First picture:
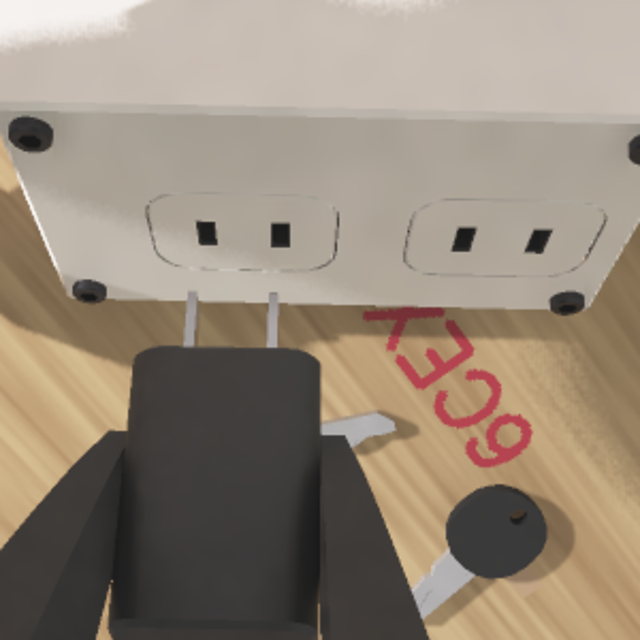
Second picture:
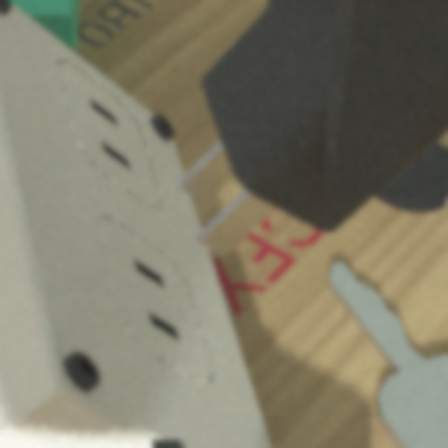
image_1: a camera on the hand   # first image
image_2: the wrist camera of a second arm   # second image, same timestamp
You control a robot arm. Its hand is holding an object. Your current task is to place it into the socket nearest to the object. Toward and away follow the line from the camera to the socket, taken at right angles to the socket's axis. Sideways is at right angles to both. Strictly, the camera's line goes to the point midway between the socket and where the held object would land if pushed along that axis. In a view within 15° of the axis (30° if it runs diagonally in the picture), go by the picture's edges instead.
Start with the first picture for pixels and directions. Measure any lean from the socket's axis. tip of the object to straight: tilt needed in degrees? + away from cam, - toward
-8.0°
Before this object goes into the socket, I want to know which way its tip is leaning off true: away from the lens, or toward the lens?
Away from the lens
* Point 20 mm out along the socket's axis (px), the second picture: [243, 234]
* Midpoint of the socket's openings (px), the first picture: [243, 234]
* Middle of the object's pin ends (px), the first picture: [234, 301]
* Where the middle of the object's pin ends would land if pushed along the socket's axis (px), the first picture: [238, 204]
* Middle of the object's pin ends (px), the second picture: [200, 220]
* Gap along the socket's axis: 17.7 mm
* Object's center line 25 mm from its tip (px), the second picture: [308, 115]
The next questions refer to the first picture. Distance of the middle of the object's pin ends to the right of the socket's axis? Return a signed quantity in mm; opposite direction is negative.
-1.1
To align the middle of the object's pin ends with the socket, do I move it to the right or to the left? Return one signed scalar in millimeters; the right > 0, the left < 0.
1.1
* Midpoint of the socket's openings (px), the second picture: [156, 299]
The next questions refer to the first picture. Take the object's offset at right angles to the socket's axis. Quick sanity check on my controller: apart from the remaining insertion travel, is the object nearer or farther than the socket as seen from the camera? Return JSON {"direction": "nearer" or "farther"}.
{"direction": "nearer"}
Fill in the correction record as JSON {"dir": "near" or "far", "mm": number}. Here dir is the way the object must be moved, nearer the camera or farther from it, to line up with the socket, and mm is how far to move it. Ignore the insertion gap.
{"dir": "far", "mm": 9.4}
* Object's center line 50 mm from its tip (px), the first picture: [218, 601]
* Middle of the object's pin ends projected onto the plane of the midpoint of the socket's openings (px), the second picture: [122, 279]
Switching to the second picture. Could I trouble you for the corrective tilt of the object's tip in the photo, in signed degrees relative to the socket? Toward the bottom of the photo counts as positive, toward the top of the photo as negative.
-5.9°
